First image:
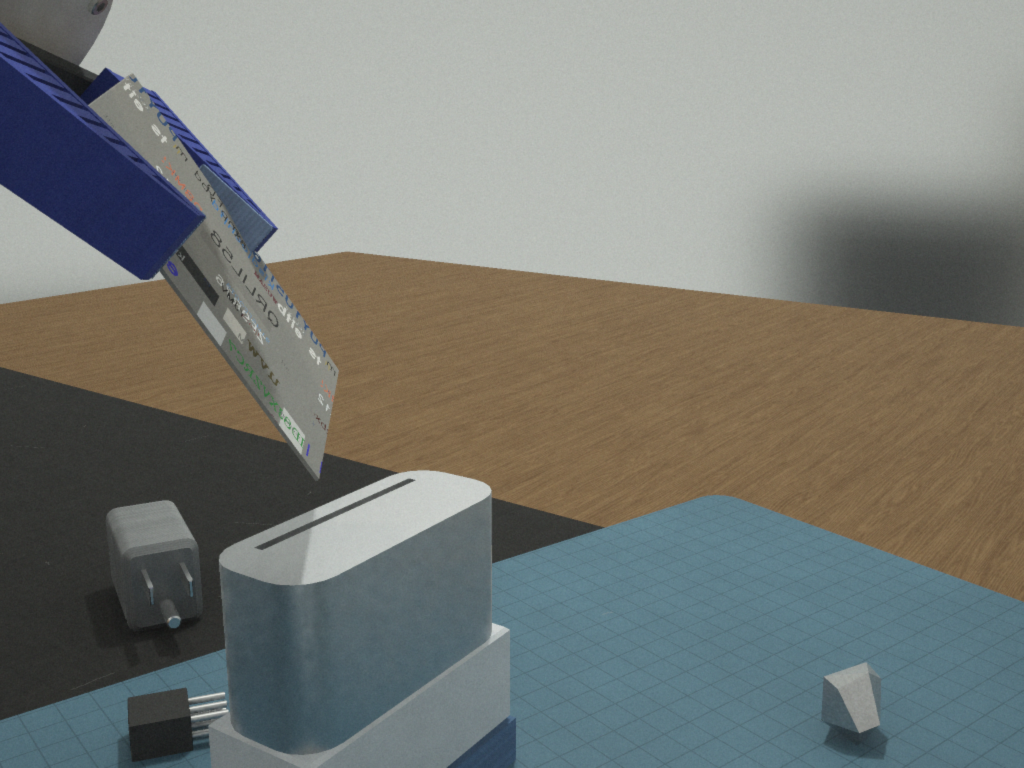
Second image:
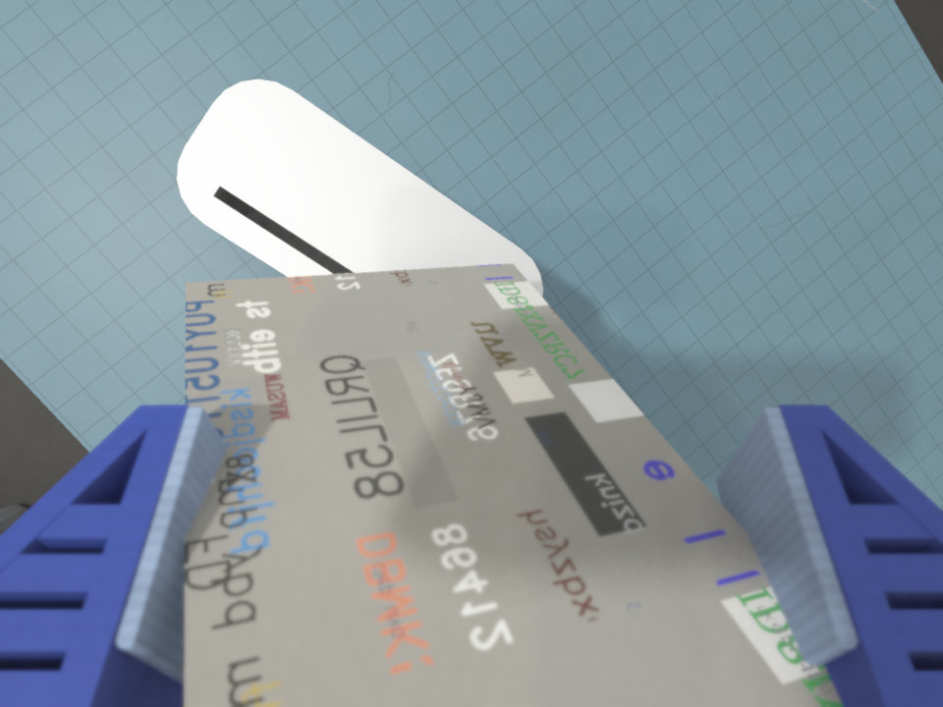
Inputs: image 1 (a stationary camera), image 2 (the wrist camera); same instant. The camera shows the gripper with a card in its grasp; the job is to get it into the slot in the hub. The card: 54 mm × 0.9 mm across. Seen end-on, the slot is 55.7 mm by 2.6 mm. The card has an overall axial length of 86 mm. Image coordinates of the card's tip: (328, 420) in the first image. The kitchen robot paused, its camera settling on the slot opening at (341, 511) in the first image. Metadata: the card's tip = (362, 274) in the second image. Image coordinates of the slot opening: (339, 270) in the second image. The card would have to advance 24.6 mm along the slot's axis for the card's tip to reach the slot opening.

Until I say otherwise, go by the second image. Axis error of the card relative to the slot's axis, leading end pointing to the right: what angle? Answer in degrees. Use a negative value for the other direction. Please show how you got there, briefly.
Leading end at (362, 274)
50 mm back along its center line: (459, 486)
If it were straight, that would be at (354, 258)
The difference has a component of 105.9 px to the right
At about 10.17 px/mm, that's 105.9 / 10.17 = 10.4 mm
Its tail end leans asin(10.4 / 50) = 12° that way, so its leading end points to the left
Answer: -12

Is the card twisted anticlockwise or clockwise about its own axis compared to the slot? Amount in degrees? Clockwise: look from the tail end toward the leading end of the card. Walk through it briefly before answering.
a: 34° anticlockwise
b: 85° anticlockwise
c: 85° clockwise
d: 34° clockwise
Across its leading end, its midline runs from (195, 284) to (505, 265)
Matched to the slot, that would run from (217, 192) to (472, 336)
So it's rolled about 34° anticlockwise
Answer: a

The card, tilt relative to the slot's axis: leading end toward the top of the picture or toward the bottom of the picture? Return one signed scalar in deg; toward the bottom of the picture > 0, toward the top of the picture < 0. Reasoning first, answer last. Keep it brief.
Leading end at (362, 274)
50 mm back along its center line: (459, 486)
If it were straight, that would be at (354, 258)
The difference has a component of 238.4 px toward the bottom of the picture
At about 10.06 px/mm, that's 238.4 / 10.06 = 23.7 mm
Its tail end leans asin(23.7 / 50) = 28° that way, so its leading end points toward the top of the picture
Answer: -28

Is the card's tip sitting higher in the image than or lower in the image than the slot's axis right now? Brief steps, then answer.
Leading end at (362, 274), slot at (339, 270)
Gap along the axis ≈ 24.6 mm
Pushed straight in, it lands at (364, 277)
Its miss has a component of 6.7 px toward the bottom of the picture
Scale that way ≈ 4.99 px/mm
Offset = 6.7 / 4.99 = 1.3 mm
Answer: Lower
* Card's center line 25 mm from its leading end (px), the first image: (268, 336)
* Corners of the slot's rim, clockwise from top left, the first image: (253, 547), (408, 478), (416, 480), (261, 550)
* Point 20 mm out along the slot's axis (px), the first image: (338, 433)
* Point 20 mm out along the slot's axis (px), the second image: (334, 266)
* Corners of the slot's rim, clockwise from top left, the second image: (219, 184), (458, 339), (451, 350), (212, 196)
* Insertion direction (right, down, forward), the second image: [-0.15, -0.09, 0.98]
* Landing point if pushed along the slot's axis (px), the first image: (333, 518)
